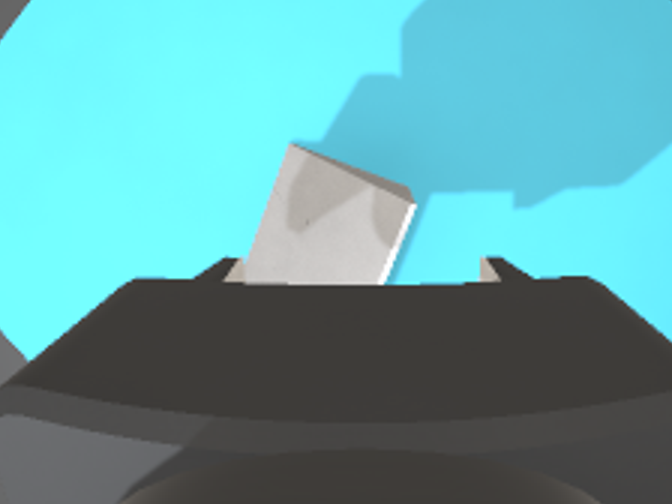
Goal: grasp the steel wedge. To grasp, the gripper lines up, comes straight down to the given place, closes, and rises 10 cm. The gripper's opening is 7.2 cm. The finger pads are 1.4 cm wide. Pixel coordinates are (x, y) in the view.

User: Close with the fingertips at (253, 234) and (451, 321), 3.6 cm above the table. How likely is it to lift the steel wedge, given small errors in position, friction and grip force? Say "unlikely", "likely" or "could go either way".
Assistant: unlikely
